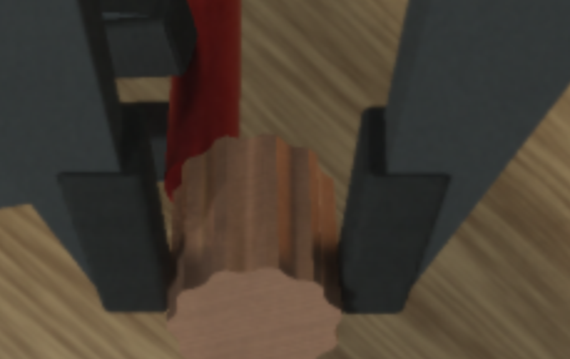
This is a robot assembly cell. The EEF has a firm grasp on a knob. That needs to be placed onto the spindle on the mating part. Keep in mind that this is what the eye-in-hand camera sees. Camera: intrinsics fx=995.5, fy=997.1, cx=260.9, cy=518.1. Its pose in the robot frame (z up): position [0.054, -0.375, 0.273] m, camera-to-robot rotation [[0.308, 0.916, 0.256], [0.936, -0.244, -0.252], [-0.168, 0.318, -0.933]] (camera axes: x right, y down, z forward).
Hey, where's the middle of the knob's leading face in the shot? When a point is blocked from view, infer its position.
[254, 198]
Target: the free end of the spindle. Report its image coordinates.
[202, 186]
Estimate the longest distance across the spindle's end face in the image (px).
76
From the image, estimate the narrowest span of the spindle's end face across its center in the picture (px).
58
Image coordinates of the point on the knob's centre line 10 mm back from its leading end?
[254, 268]
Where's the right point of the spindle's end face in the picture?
[239, 188]
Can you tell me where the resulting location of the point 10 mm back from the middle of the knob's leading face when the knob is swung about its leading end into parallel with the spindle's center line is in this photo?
[254, 268]
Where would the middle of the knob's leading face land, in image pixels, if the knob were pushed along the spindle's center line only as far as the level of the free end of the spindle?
[254, 191]
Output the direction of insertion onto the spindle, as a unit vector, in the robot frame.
[-0.68, 0.09, -0.73]
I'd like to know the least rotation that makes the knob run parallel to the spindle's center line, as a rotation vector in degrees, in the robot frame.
[0, 0, 0]
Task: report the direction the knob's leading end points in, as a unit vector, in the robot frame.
[-0.69, 0.09, -0.72]
